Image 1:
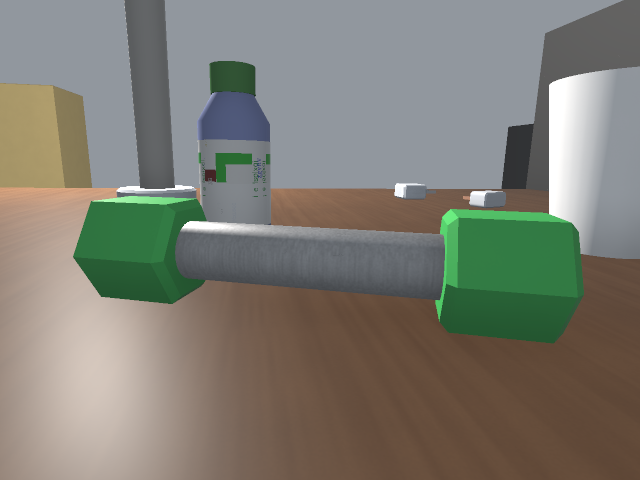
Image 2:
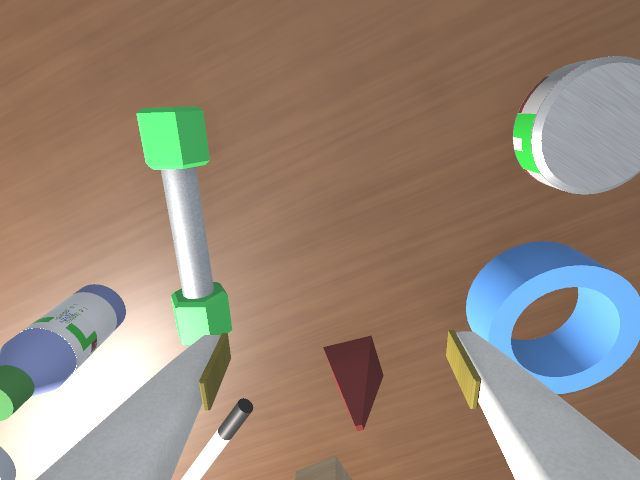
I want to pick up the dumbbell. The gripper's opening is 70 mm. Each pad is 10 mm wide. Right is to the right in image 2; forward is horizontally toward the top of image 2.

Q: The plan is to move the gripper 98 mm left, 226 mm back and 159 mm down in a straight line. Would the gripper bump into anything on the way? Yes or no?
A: No
